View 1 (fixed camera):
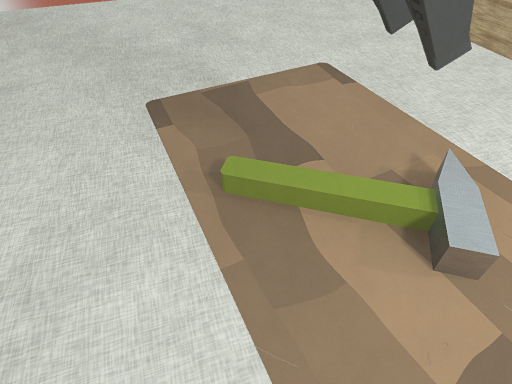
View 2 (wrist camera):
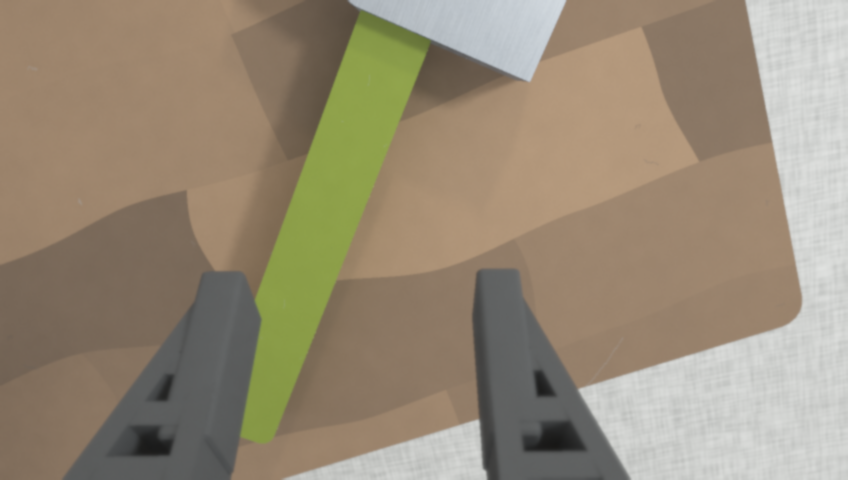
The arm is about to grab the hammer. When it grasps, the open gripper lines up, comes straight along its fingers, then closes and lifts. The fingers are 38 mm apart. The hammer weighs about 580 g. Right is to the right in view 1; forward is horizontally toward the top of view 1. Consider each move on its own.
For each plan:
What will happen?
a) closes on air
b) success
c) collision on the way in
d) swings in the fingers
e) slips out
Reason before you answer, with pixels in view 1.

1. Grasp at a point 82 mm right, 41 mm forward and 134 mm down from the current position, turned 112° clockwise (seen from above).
Open fingertips: (422, 179) and (469, 187)
Their height above the table: 4 mm
Way in: a finger hits the table at (468, 186).
Answer: c

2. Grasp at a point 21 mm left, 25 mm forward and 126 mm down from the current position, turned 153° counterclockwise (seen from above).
Open fingertips: (326, 208) and (334, 176)
Their height above the table: 11 mm
Way in: clear.
The fingers overlap it by 16 mm from their tips.
Width at the pads: 26 mm
Once gripped, the pads press on it about 5° from head-on.
Weight: about 580 g
Center of mass: (440, 212)
That's more twist than the pads can resist.
Answer: d

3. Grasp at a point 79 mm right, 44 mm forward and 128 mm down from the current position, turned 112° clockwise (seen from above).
Open fingertips: (420, 172) and (468, 179)
Their height above the table: 10 mm
Way in: clear.
The fingers overlap it by 23 mm from their tips.
Width at the pads: 11 mm
Once gripped, the pads press on it about 15° from head-on.
Weight: about 580 g
Center of mass: (440, 212)
That's more twist than the pads can resist.
Answer: d

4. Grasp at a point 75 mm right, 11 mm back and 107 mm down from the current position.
Open fingertips: (467, 188) and (502, 228)
Their height above the table: 30 mm
Way in: a finger hits the hammer at (491, 233).
Answer: c

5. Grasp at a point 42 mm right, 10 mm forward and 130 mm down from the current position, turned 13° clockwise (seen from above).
Open fingertips: (421, 226) and (408, 190)
Their height above the table: 8 mm
Way in: clear.
The fingers overlap it by 20 mm from their tips.
Width at the pads: 29 mm
Once gripped, the pads press on it head-on.
Weight: about 580 g
Center of mass: (440, 212)
The pads can hold that.
Answer: b
